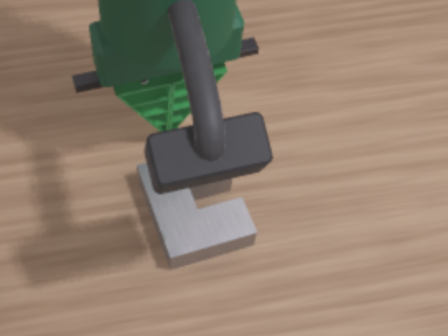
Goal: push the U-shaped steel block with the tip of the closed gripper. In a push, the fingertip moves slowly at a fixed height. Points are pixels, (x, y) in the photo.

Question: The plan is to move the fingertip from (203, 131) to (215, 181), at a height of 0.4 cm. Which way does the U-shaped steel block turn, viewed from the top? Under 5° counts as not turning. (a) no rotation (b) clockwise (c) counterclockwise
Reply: b
